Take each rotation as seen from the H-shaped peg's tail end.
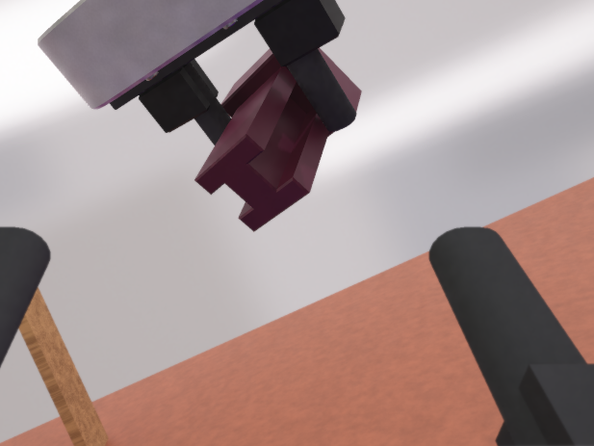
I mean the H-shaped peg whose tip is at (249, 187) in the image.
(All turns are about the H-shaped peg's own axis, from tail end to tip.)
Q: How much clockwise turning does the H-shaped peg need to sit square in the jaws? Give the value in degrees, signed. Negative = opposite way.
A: -13
